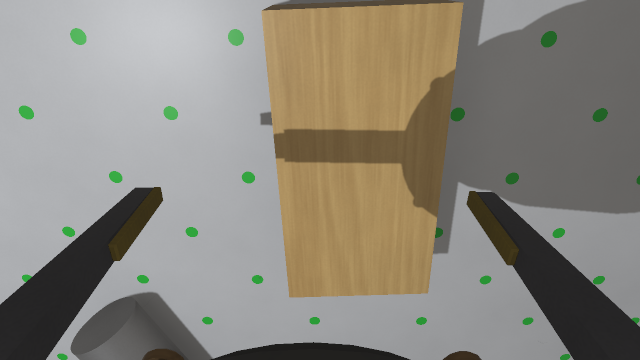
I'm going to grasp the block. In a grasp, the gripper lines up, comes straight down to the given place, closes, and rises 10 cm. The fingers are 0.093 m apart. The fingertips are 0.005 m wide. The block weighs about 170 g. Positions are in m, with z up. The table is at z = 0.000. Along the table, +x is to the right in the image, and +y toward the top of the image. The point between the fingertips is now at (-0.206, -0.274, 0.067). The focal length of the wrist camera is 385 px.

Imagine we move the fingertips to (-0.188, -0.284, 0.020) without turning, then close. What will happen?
It's held firmly, and lifts cleanly.
